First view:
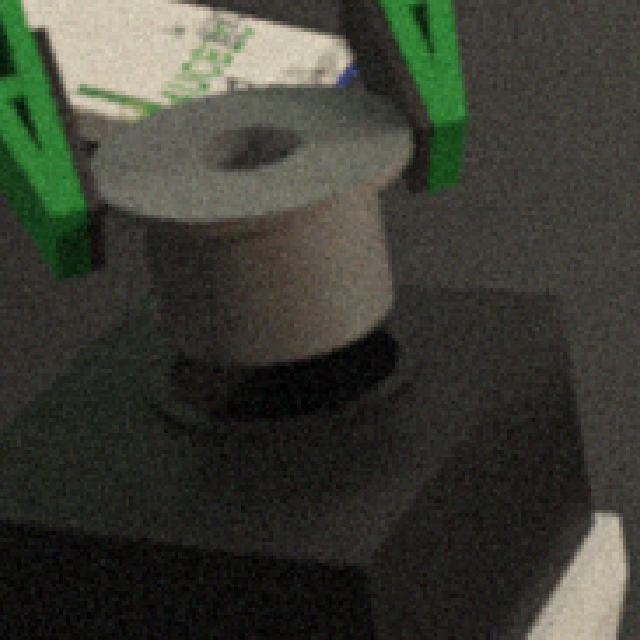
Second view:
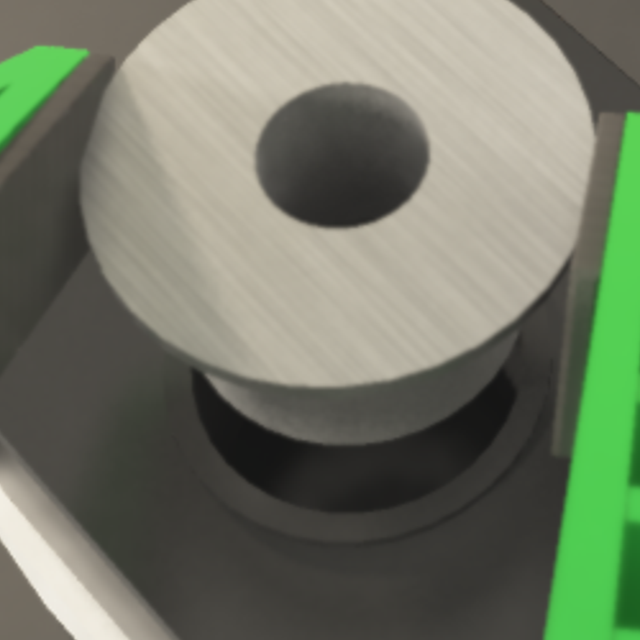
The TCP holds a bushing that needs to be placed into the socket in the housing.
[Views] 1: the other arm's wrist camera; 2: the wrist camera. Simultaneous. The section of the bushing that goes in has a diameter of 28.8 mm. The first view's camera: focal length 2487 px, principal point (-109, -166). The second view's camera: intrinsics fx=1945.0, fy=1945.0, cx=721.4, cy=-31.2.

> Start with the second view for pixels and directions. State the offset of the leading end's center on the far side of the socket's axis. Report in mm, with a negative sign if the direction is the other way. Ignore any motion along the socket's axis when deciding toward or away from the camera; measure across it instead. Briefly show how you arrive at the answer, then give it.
The second view: leading end at (358, 286), socket at (359, 353)
The first view: leading end at (274, 306), socket at (282, 364)
Let g be the gap along the axis, d the offset away from the second view's camera, and s the offset to the right in the second view
s ≈ 0.7 mm
In the second view it looks 5.6 mm out along the axis: 0.43 g + 0.9 d = 5.6
In the first view it looks 7.0 mm out along the axis: 0.9 g - 0.38 d - 0.21 s = 7.0
Solving: g = 8.8 mm, d = 2.0 mm
=> 2.0

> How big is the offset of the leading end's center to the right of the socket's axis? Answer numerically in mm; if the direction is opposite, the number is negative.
0.7
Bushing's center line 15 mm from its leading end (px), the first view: (254, 193)
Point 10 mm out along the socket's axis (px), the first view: (268, 290)
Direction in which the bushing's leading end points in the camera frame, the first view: [0.20, 0.95, 0.25]
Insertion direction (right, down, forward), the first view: [0.20, 0.96, 0.22]
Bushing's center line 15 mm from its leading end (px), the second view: (347, 194)
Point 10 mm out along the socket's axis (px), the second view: (352, 303)
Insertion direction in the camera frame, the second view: [-0.09, 0.59, 0.81]
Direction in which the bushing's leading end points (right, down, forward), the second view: [-0.09, 0.61, 0.79]
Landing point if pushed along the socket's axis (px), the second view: (364, 331)
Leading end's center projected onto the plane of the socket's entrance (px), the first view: (286, 371)

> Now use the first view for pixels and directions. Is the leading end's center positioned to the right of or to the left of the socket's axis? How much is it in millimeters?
Right, 0.4 mm

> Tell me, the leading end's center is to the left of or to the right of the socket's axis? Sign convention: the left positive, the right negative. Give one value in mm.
-0.4
